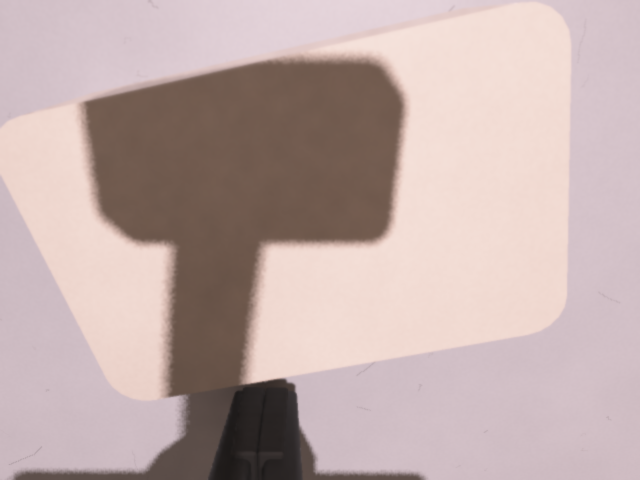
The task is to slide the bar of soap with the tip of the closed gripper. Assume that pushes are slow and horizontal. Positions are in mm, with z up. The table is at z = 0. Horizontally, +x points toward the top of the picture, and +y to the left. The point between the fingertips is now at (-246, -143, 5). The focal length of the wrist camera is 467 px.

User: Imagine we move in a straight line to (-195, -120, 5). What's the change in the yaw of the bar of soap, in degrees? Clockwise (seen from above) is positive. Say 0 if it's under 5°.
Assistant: 35

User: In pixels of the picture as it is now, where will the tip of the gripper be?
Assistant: (144, 222)

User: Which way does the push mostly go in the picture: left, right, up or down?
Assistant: up

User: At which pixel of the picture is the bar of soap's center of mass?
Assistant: (304, 210)

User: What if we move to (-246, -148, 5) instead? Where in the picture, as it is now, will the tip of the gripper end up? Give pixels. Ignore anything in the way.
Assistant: (285, 408)
